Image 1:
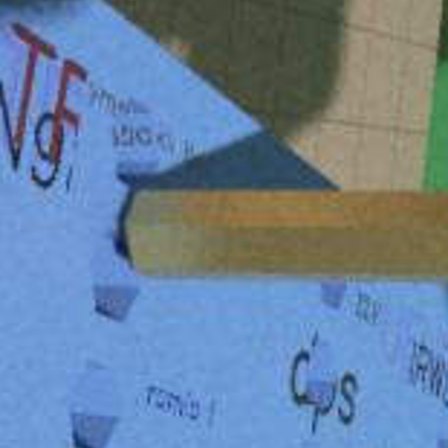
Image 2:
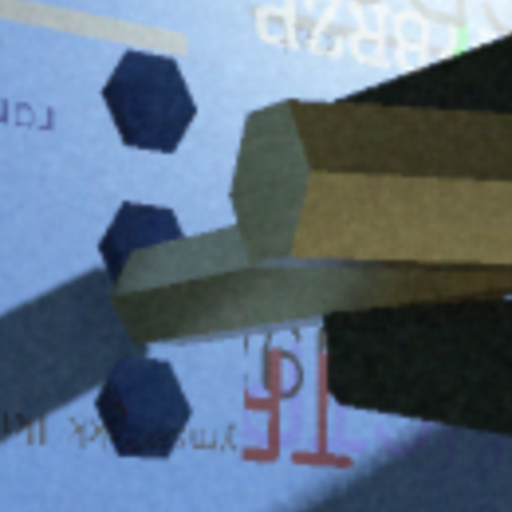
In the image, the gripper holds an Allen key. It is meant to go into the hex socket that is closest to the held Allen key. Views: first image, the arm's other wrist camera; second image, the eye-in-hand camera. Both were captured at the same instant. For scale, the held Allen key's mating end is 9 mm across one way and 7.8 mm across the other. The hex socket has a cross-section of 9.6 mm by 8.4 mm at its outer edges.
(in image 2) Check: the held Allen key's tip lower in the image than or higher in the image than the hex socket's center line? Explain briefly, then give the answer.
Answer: Tip at (156, 299), hex socket at (146, 253)
Gap along the axis ≈ 1.9 mm
Pushed straight in, it lands at (144, 301)
Its miss has a component of 46.0 px down in the image
Scale that way ≈ 12.01 px/mm
Offset = 46.0 / 12.01 = 3.8 mm
=> Lower
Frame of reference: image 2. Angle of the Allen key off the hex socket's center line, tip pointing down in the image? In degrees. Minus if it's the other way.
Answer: -1
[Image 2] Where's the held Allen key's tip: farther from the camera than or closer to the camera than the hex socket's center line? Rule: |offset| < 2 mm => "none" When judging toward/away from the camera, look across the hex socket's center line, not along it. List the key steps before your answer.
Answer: Image 2: tip at (156, 299), hex socket at (146, 253)
Image 1: tip at (139, 235), hex socket at (116, 275)
Let g be the gap along the axis, d the offset away from image 2's camera, and s the offset downward in image 2
s ≈ 3.8 mm
In image 2 it looks -0.3 mm out along the axis: 0.54 g + 0.84 d - 0.02 s = -0.3
In image 1 it looks 2.1 mm out along the axis: 0.85 g - 0.53 d - 0.05 s = 2.1
Solving: g = 1.8 mm, d = -1.4 mm
=> none
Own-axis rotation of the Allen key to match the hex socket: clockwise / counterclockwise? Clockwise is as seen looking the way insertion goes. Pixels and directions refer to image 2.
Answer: Clockwise
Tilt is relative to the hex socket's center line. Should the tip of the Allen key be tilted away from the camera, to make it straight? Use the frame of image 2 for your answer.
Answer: No
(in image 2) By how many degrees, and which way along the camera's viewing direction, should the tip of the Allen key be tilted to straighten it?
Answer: 8° toward the camera
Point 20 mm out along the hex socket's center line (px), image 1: (304, 283)
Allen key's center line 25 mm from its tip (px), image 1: (391, 237)
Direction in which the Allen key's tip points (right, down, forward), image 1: [-0.98, -0.03, 0.21]
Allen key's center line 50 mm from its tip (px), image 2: (486, 232)
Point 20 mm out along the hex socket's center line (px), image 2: (284, 215)
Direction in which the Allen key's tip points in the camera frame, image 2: [-0.45, 0.02, 0.89]
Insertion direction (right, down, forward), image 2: [-0.57, 0.08, 0.82]
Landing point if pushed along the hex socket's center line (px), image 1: (123, 234)
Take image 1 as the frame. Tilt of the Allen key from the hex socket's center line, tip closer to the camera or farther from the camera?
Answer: Closer
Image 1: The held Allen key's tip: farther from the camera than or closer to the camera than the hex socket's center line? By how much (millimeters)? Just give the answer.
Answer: Farther, 1.1 mm
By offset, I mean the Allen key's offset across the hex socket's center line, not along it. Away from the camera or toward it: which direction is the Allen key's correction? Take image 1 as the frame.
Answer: Toward the camera.
